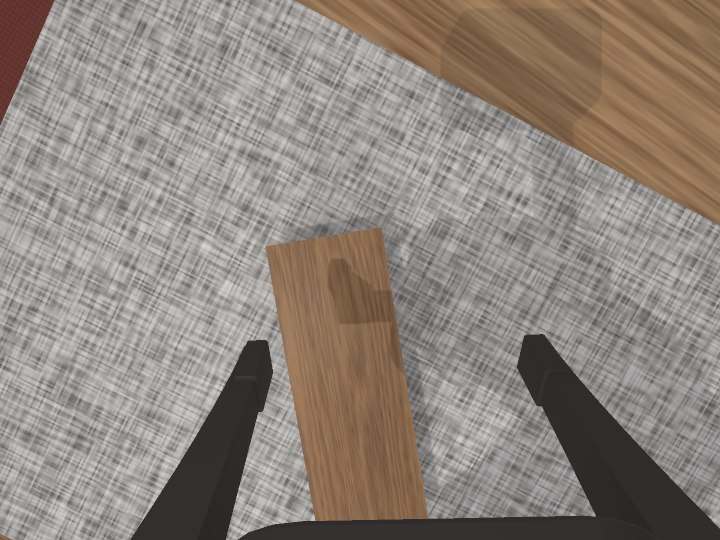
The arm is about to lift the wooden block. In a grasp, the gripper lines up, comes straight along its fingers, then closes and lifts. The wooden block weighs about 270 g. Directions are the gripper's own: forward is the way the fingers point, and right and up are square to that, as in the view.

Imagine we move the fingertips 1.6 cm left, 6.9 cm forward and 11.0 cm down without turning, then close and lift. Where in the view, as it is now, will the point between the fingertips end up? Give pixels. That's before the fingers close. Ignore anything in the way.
[354, 416]

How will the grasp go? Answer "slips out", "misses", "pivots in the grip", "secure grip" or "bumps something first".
secure grip

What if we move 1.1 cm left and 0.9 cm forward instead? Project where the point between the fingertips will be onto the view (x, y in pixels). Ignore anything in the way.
[360, 337]

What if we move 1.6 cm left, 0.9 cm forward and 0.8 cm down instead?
[344, 354]

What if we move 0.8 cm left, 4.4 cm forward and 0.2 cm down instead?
[366, 285]

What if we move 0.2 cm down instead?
[393, 358]
